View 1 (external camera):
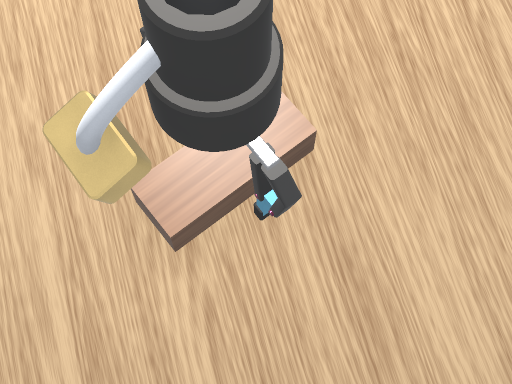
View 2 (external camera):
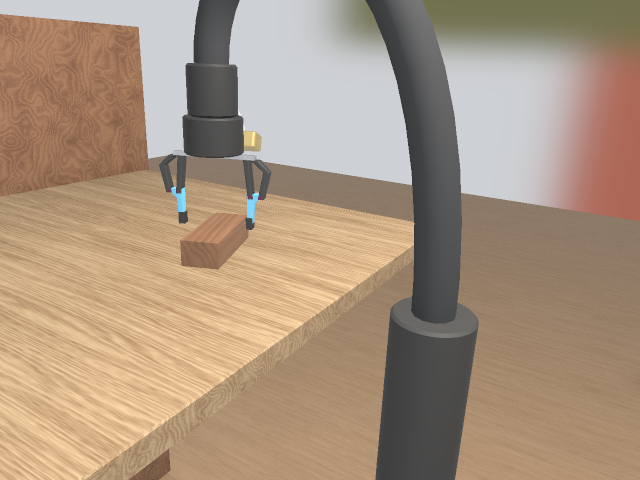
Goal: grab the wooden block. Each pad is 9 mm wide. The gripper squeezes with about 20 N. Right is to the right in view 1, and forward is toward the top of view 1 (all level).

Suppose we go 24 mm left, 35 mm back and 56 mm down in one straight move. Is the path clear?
No.
